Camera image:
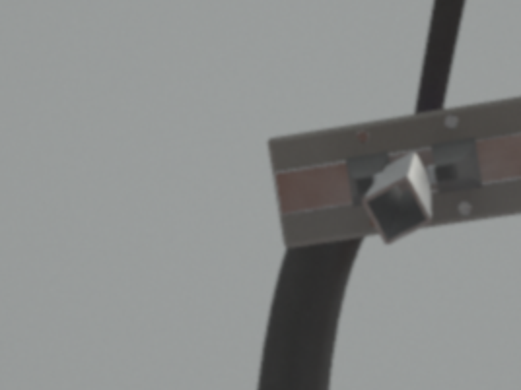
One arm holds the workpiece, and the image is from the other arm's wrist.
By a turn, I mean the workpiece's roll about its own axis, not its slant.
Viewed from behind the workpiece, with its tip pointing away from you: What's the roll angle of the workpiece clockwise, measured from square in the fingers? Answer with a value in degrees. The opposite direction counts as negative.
19.5
